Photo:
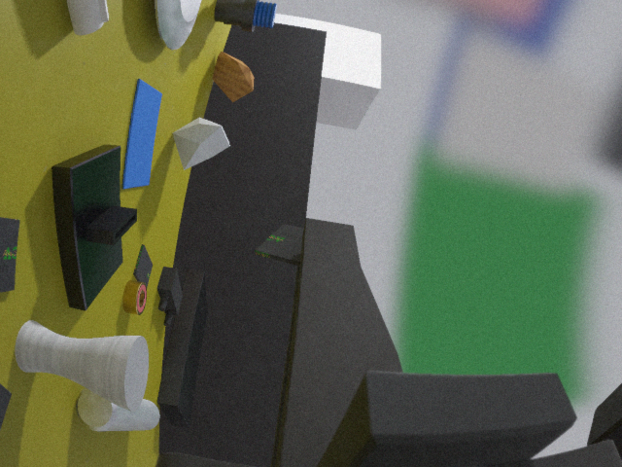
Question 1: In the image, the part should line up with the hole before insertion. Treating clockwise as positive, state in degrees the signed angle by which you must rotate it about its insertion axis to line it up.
+11°

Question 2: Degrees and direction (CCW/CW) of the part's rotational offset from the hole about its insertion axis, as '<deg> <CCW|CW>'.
11 CCW

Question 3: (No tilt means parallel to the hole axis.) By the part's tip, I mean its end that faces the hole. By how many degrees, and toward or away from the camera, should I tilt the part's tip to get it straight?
32 degrees, toward the camera.

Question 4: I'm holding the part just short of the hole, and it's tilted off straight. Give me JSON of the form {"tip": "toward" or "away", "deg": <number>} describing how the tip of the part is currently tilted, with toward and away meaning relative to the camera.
{"tip": "away", "deg": 32}

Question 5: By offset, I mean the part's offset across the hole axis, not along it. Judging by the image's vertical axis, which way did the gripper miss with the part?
Up

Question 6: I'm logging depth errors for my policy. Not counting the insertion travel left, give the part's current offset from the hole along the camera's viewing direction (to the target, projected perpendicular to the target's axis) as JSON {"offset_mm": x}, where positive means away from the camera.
{"offset_mm": 3}

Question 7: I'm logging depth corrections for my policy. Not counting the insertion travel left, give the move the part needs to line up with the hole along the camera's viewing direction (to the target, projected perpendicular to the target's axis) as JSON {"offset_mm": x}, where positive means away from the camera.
{"offset_mm": -3}

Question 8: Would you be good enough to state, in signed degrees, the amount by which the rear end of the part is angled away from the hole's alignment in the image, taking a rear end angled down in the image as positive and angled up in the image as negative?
+6°

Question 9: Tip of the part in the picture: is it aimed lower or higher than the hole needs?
higher

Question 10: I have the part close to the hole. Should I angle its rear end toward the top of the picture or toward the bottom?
Top

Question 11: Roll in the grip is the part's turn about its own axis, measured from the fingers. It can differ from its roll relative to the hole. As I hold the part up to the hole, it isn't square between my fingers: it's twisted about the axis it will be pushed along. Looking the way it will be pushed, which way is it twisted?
Counterclockwise

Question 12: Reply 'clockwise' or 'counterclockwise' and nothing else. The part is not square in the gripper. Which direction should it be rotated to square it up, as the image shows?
clockwise

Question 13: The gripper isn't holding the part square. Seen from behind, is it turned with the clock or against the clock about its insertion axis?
It's turned against the clock.
